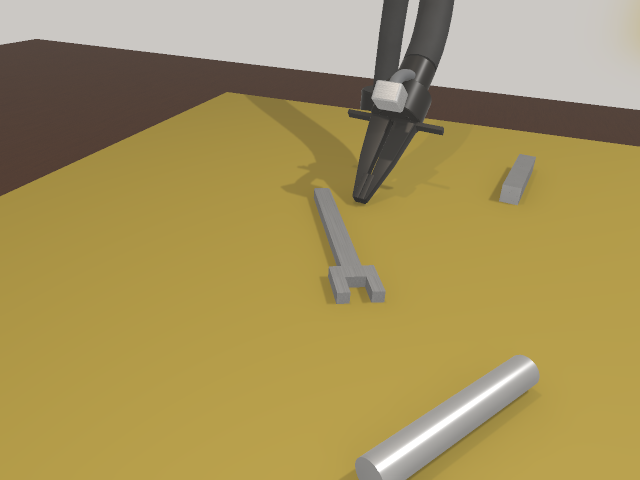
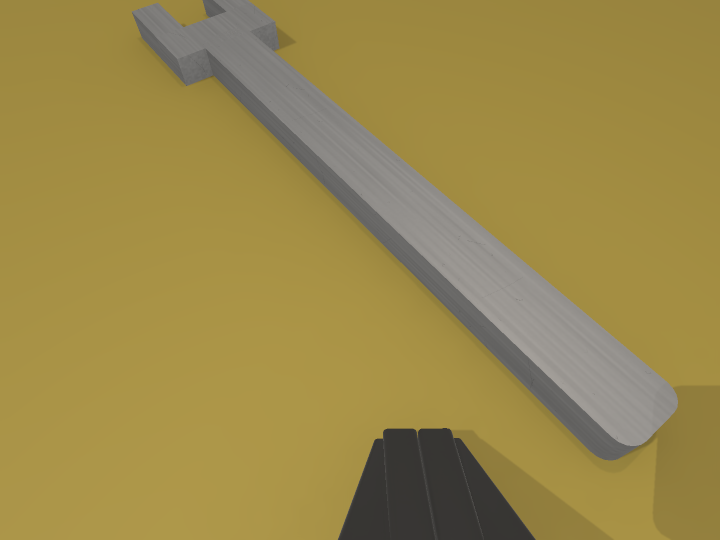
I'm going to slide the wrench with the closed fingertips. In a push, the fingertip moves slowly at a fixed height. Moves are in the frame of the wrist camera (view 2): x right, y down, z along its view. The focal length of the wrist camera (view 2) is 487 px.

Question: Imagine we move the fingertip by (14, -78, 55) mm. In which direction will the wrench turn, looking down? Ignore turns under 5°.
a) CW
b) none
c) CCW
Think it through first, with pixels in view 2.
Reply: The push goes from (416, 453) to (439, 146).
In view 2, it goes mostly up.
The center of mass is at (317, 132).
The push's line passes right of the center of mass.
Pushing up, right of the center of mass, turns it counterclockwise.
Answer: c

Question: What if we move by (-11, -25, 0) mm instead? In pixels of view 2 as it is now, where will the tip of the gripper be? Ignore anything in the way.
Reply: (363, 334)

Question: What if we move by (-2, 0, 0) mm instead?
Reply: (409, 453)

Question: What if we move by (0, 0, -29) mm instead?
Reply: (438, 525)
